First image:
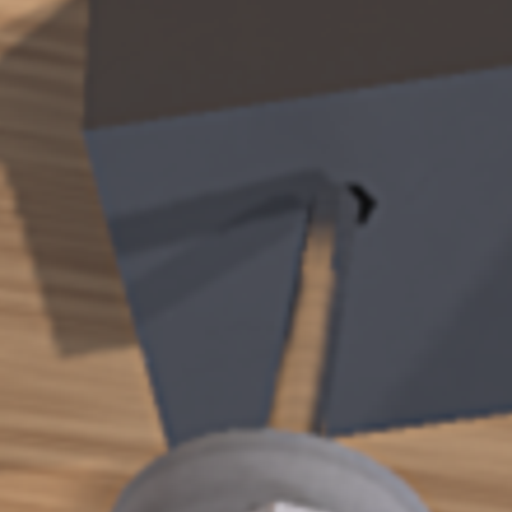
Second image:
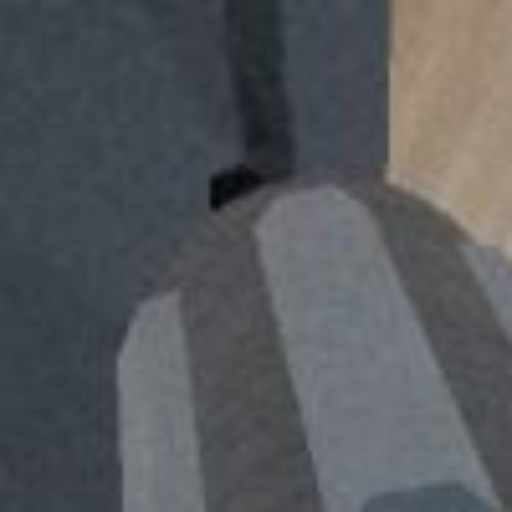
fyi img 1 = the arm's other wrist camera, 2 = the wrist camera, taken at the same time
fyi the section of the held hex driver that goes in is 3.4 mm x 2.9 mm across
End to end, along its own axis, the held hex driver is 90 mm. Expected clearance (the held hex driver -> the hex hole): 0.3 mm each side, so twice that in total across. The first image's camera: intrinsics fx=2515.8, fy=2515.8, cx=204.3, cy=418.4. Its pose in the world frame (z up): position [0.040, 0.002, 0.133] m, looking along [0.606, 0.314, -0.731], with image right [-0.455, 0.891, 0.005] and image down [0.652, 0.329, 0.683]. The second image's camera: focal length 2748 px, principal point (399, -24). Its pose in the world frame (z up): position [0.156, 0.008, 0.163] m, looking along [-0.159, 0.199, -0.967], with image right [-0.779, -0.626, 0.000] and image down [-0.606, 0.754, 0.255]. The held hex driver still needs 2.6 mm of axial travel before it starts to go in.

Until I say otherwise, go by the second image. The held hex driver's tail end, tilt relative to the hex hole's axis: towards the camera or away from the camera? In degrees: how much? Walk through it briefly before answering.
If it were straight, the held hex driver would be seen about 20° from end-on
It's seen about 13° from end-on
Its tail end leans 20 - 13 = 7° towards the camera, so its leading end points away from the camera
Final answer: 7 degrees towards

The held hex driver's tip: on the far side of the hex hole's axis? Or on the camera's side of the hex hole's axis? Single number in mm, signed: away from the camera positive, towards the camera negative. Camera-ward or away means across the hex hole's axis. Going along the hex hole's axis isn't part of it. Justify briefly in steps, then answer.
The second image: leading end at (276, 200), hex hole at (238, 194)
The first image: leading end at (334, 202), hex hole at (346, 206)
Let g be the gap along the axis, d the offset away from the second image's camera, and s the offset to the right in the second image
s ≈ 2.4 mm
In the second image it looks -0.1 mm out along the axis: 0.33 g + 0.94 d - 0.02 s = -0.1
In the first image it looks -0.3 mm out along the axis: 0.62 g + 0.04 d - 0.78 s = -0.3
Solving: g = 2.6 mm, d = -1.0 mm
Final answer: -1.0

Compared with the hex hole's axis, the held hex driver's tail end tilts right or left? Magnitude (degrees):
5 degrees right
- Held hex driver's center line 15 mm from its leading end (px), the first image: (311, 337)
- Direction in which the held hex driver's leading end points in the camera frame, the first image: [0.13, -0.61, 0.78]
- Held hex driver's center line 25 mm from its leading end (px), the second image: (308, 305)
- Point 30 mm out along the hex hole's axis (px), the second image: (205, 387)
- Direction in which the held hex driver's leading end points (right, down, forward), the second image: [-0.11, -0.14, 0.98]
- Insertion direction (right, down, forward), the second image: [0.00, -0.25, 0.97]
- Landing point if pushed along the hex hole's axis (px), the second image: (278, 186)
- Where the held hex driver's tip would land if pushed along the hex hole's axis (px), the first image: (332, 178)
